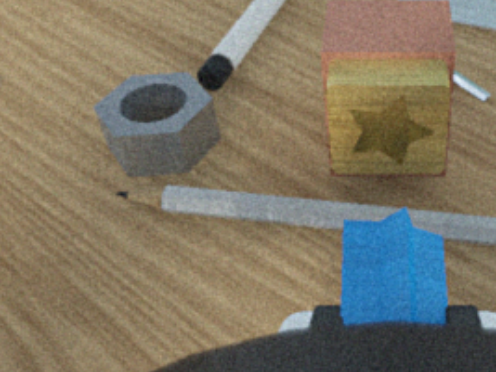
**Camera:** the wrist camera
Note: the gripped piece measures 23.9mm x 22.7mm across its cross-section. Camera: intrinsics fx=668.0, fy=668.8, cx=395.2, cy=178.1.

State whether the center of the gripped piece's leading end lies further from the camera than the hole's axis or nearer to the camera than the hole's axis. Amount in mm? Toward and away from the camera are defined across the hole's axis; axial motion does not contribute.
nearer, 0.1 mm
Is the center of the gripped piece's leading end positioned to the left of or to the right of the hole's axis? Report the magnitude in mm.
right, 0.2 mm
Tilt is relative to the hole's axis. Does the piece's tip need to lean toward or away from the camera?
It needs to lean away from the camera.
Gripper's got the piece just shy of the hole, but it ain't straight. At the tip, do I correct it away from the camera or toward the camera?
Away
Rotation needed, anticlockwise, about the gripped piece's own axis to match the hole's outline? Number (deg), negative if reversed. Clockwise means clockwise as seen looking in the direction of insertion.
0
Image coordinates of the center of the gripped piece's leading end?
(388, 236)
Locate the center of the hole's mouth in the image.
(388, 132)
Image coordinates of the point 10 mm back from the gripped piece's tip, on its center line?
(389, 274)
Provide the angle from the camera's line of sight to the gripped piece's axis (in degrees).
57°
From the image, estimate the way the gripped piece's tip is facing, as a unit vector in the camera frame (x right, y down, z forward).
[-0.02, -0.79, 0.62]
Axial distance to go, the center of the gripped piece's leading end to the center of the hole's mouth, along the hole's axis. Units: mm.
38.8 mm
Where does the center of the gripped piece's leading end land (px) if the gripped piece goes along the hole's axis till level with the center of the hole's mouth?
(389, 131)
